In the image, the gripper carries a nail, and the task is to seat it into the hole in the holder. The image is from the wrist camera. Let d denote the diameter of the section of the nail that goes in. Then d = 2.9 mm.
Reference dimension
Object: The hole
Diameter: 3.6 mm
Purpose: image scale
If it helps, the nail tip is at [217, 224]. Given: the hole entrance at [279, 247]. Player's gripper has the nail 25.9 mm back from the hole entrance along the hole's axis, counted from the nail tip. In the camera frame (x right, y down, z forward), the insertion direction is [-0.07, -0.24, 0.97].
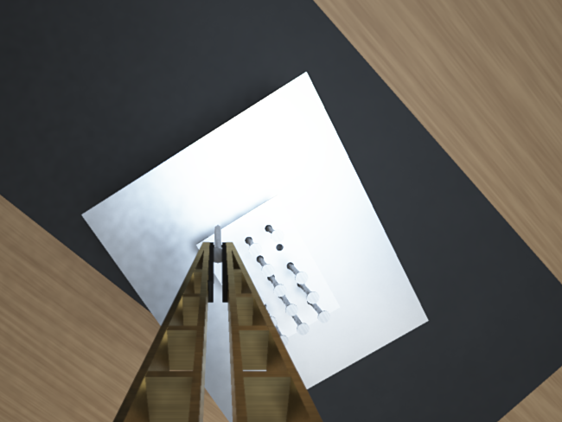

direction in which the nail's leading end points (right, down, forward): [0.00, -0.42, 0.91]
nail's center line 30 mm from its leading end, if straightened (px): [222, 237]
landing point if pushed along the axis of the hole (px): [214, 217]
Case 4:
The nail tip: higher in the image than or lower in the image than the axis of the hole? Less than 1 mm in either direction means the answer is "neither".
higher
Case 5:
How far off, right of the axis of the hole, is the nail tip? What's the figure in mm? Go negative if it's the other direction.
-35.9
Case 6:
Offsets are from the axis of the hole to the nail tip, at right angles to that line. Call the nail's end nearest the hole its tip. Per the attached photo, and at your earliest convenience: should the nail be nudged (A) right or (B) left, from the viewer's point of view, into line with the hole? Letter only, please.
A
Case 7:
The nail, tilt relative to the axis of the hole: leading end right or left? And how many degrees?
right, 4°
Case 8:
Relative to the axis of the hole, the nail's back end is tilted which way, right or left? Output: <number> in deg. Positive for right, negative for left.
-4
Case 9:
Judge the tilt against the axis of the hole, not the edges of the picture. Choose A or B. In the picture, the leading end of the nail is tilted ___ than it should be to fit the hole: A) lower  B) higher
B
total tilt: 11°
